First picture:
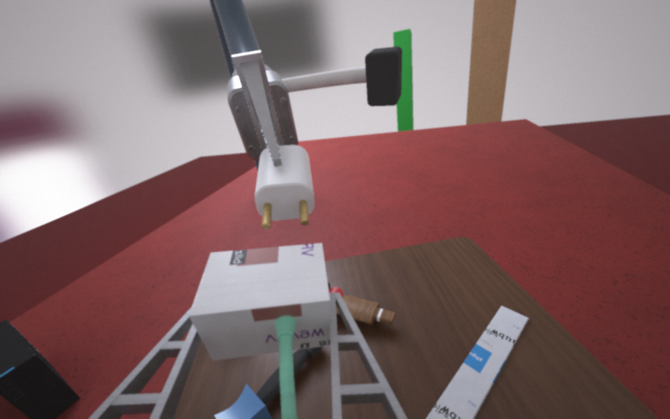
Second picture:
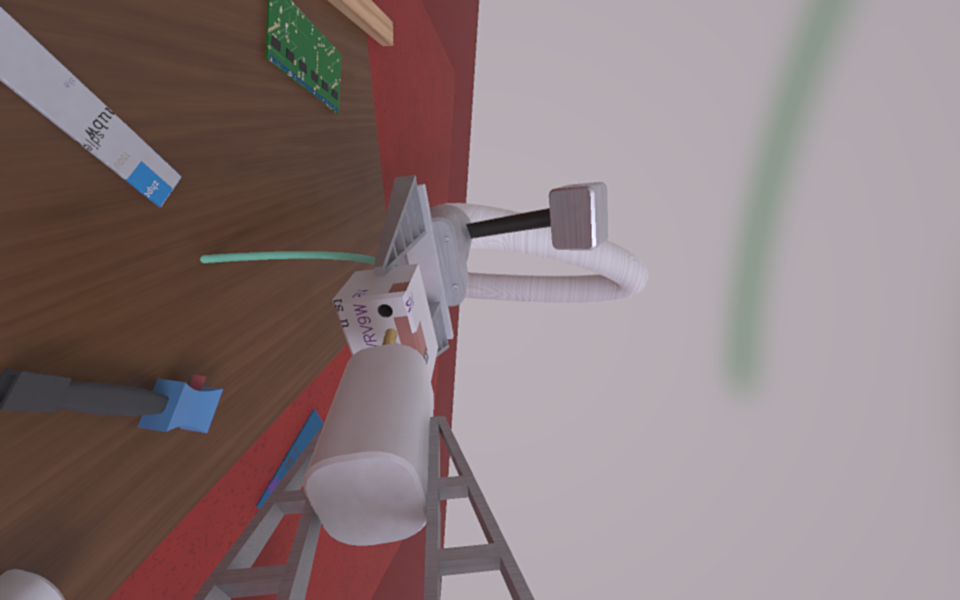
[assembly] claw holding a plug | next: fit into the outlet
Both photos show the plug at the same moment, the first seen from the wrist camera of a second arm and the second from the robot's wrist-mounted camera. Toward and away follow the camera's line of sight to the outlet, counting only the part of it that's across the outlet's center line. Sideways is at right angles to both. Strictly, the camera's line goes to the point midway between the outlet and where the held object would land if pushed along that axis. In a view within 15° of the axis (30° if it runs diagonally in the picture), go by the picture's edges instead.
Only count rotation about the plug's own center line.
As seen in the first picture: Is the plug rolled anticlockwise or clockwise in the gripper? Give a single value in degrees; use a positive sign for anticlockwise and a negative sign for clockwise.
-6
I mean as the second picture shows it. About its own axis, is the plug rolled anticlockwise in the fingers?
Yes
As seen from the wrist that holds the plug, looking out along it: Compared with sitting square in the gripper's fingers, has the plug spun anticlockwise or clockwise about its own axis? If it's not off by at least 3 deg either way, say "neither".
Anticlockwise
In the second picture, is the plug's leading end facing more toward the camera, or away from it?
Away
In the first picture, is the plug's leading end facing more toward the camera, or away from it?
Toward
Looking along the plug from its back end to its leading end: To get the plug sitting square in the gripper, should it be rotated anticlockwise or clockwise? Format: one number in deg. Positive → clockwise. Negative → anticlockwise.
6
